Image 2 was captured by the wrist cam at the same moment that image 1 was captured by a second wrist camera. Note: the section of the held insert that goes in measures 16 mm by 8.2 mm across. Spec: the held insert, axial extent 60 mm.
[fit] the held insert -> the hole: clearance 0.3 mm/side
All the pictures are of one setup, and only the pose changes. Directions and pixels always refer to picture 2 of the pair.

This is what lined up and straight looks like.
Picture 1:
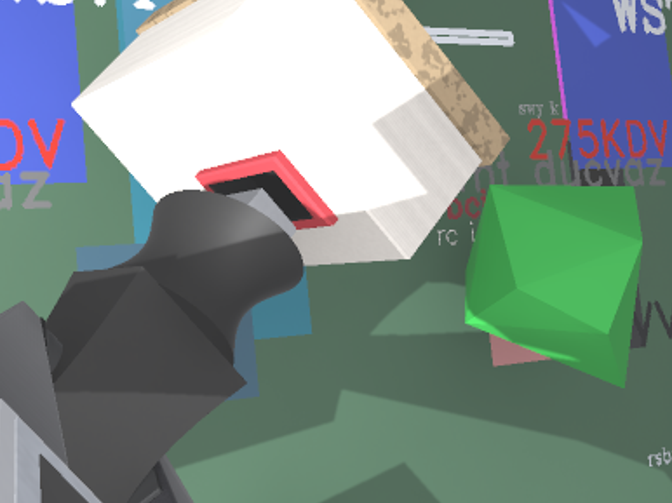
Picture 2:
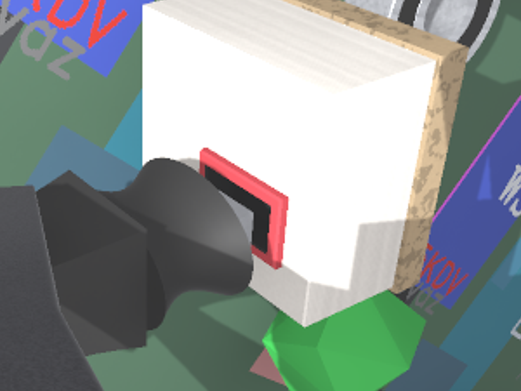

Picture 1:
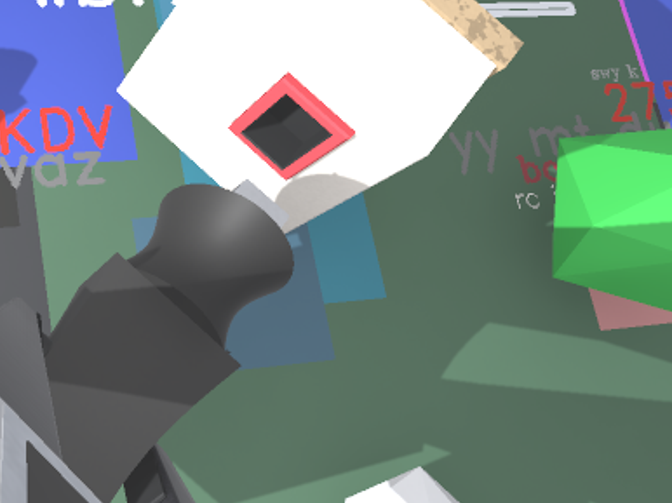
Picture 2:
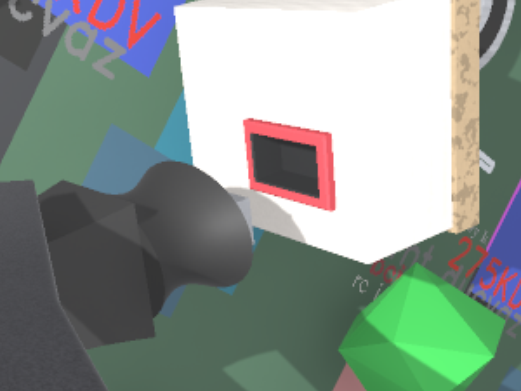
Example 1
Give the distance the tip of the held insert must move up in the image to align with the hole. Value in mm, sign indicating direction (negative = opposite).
4.0
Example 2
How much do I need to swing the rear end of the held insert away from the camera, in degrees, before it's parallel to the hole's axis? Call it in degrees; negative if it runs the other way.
0.0
